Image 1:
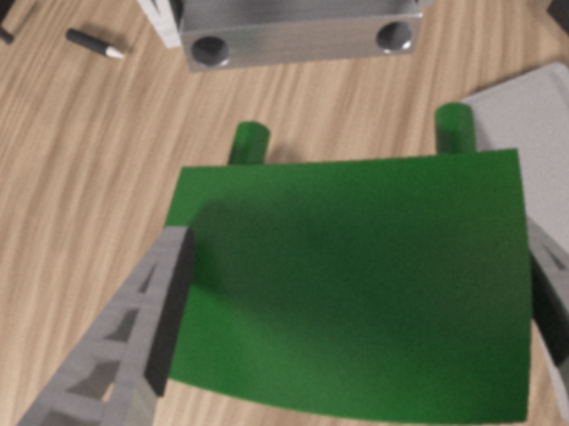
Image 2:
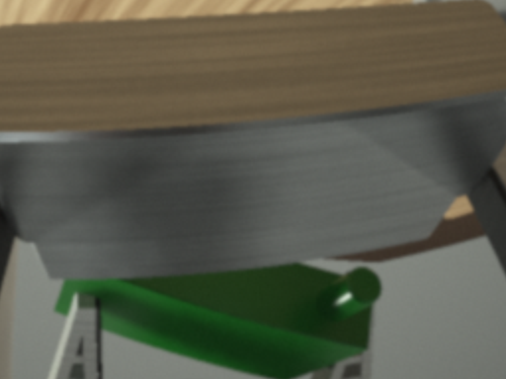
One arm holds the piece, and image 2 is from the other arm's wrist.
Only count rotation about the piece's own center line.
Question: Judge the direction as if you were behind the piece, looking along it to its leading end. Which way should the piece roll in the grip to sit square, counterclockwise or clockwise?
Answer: clockwise
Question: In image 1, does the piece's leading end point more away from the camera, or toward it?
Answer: away
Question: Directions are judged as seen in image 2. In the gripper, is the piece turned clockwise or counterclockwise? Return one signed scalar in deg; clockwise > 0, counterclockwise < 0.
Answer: 19
